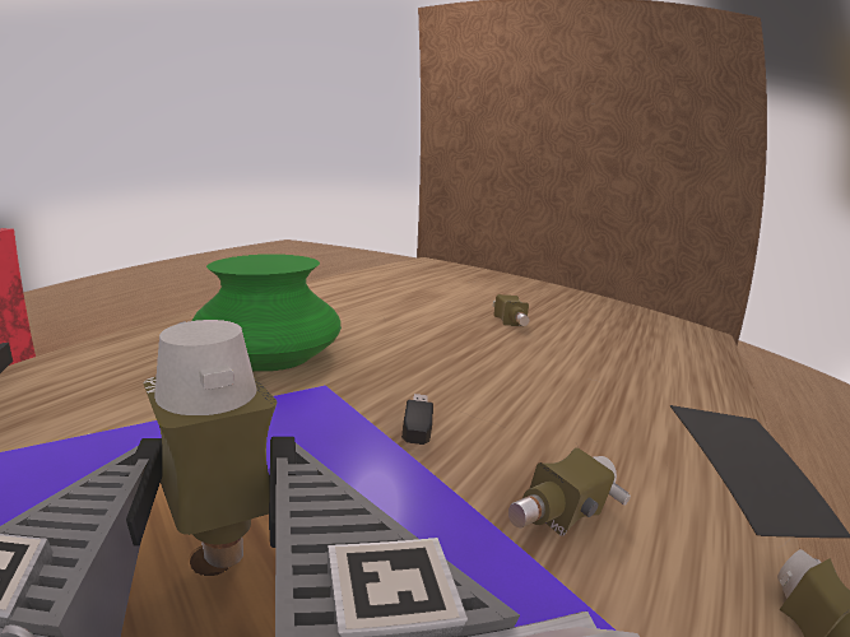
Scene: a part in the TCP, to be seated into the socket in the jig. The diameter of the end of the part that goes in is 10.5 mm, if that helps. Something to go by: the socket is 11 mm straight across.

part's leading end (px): [224, 554]
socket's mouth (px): [210, 559]
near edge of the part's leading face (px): [226, 567]
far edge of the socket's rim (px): [208, 545]

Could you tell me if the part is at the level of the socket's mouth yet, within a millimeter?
yes
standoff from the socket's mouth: 0.2 mm
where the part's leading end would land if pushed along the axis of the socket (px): [224, 555]
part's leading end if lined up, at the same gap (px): [210, 558]
